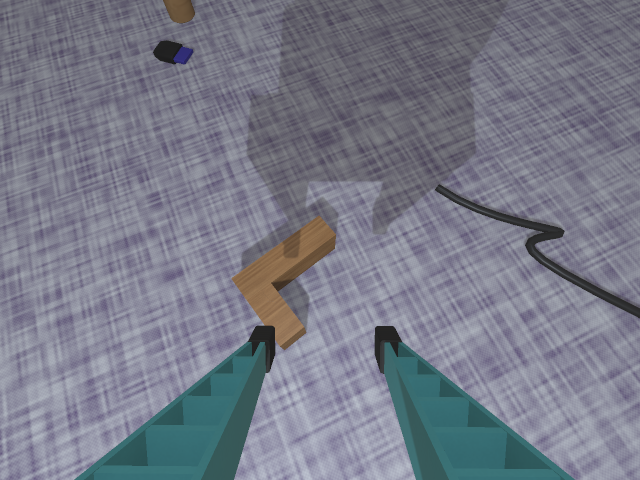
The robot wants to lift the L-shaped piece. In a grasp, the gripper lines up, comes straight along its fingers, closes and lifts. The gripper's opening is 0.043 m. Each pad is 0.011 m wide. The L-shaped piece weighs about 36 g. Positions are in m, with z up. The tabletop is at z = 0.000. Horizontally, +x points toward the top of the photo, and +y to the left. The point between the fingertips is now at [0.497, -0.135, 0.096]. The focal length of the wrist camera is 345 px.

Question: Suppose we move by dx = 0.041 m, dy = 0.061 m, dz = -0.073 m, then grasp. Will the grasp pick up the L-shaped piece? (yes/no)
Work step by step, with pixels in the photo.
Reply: Open fingertips: [202, 290] and [265, 290]
Their height above the table: 0.023 m
Way in: a finger hits the L-shaped piece at [265, 303].
Answer: no

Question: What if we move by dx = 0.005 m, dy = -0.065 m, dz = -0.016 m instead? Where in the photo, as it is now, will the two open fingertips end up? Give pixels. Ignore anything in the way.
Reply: [416, 333] and [506, 334]

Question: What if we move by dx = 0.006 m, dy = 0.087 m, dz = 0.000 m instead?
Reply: [79, 325] and [175, 326]
